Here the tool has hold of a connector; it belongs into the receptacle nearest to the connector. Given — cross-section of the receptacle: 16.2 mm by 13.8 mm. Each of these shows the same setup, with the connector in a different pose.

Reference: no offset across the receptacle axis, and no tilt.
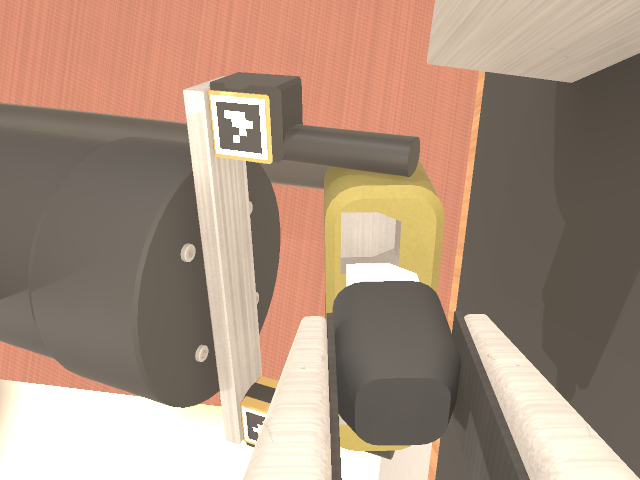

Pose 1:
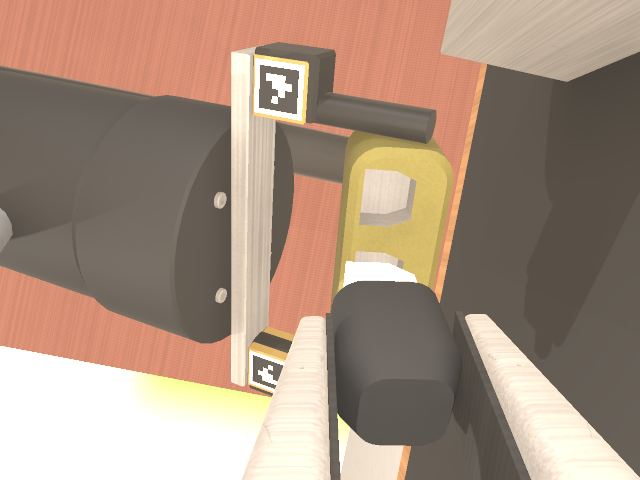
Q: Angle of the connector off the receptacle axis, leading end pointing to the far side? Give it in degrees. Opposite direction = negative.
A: -1.1
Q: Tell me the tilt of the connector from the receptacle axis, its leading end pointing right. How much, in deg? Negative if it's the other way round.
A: -2.1
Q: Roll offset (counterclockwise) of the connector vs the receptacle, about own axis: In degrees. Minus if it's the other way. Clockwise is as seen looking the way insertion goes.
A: 0.3
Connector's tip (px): [376, 296]

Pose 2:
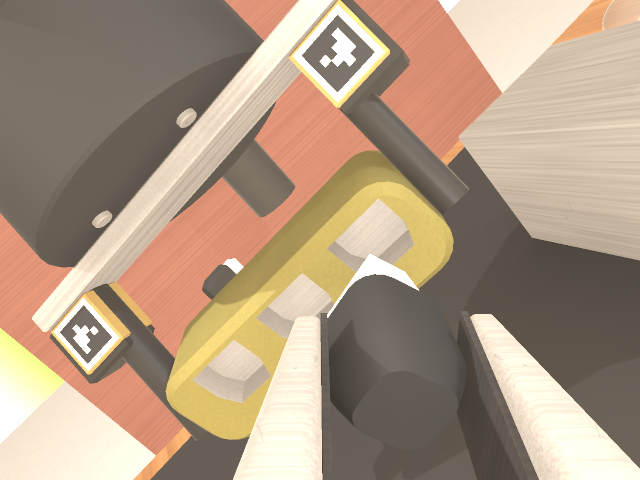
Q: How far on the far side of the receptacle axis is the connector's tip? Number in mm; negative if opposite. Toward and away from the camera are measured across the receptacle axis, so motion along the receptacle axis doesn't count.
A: 3
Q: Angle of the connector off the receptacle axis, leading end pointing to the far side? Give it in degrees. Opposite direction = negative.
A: -1.1
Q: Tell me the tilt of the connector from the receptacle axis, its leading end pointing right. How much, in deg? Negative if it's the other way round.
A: -0.3
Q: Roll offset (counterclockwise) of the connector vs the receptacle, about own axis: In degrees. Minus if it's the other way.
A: 12.6
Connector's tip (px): [376, 298]

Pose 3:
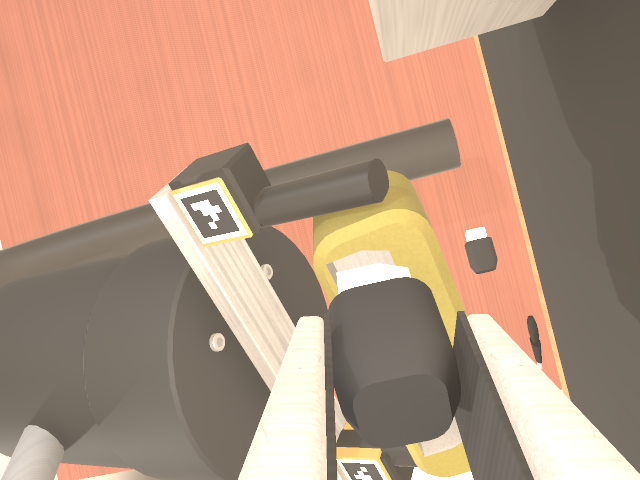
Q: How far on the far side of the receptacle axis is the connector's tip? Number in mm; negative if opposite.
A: -5
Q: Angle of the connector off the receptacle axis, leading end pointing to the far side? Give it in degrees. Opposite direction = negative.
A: 0.0
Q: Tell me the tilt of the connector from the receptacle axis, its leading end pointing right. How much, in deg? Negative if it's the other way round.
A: -0.5
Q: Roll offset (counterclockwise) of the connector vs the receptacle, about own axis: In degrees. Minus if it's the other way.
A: -10.2
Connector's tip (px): [378, 298]

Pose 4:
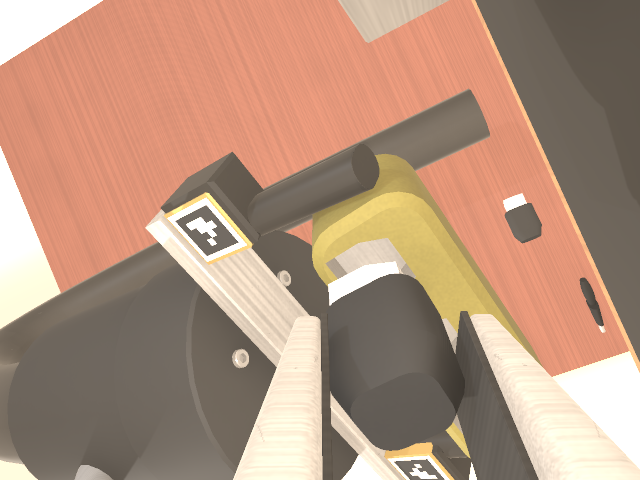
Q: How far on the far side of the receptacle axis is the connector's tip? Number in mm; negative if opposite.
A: 0
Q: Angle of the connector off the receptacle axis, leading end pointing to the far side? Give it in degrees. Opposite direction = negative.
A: -0.5
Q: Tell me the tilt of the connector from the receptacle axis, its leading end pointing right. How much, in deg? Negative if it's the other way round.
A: -1.2
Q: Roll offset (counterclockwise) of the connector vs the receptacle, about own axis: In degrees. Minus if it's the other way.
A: -4.2
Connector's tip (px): [378, 297]

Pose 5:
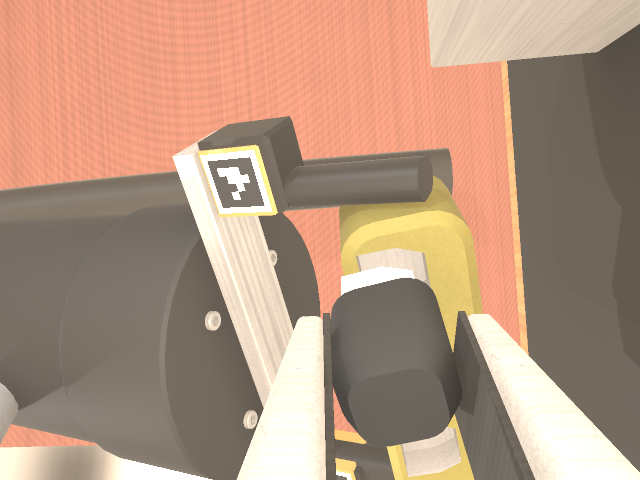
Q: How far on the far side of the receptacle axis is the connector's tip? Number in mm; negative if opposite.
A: -1
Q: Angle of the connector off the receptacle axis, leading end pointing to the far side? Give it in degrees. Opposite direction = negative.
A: 2.2
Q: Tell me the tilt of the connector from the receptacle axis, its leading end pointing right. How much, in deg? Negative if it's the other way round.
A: 1.2
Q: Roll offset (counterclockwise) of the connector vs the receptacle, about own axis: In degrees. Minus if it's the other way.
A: 3.8
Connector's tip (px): [385, 302]

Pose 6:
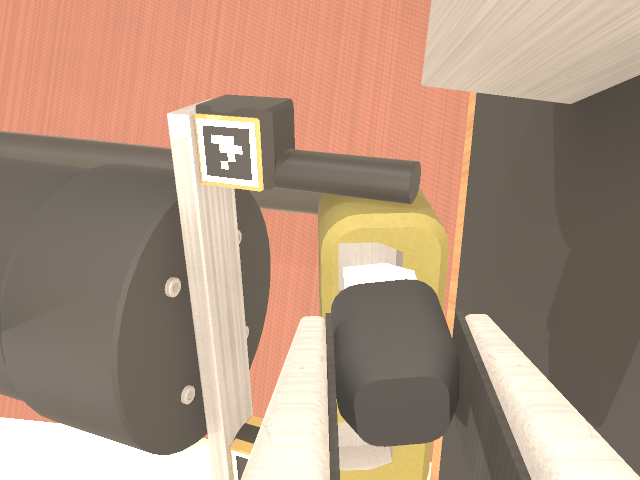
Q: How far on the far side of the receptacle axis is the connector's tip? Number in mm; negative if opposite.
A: -1
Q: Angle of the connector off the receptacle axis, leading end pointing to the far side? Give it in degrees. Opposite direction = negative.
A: -1.9
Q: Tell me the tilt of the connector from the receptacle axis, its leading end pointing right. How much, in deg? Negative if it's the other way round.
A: 2.1
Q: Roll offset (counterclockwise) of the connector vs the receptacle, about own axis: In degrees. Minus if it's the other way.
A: 5.8
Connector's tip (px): [380, 297]

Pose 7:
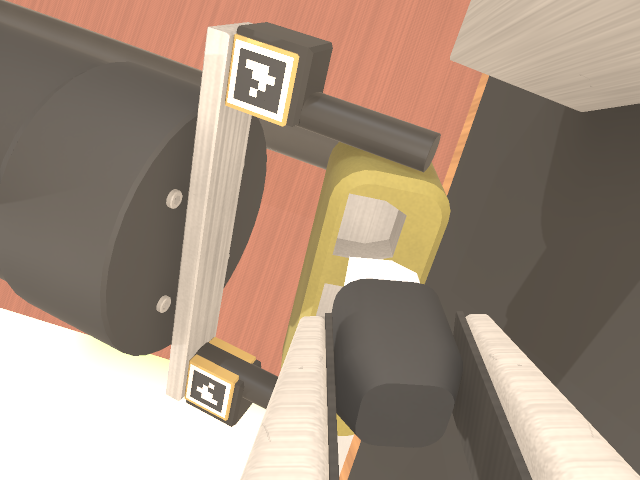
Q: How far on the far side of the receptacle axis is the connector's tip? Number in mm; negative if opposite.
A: 2
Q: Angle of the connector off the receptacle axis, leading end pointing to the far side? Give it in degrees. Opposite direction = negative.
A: -1.1
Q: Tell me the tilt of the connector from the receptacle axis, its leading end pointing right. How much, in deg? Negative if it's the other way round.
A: -2.6
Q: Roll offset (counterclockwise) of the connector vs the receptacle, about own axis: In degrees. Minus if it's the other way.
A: 5.0
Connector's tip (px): [376, 292]
